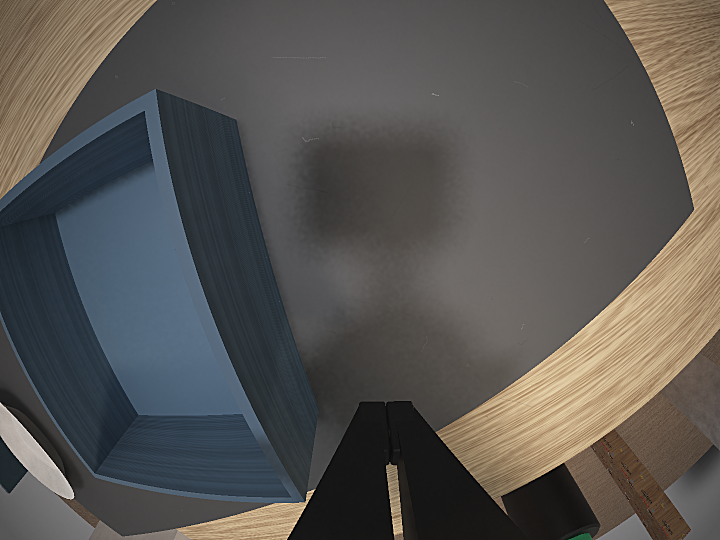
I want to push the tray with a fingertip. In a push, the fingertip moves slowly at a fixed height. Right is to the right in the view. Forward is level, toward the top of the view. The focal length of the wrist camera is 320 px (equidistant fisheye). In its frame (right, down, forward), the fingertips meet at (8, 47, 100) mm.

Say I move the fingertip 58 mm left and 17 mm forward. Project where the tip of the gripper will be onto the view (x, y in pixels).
(210, 361)

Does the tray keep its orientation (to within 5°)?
Yes

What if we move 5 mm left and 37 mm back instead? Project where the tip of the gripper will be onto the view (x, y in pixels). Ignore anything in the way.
(368, 473)

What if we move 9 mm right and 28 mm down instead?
(402, 362)
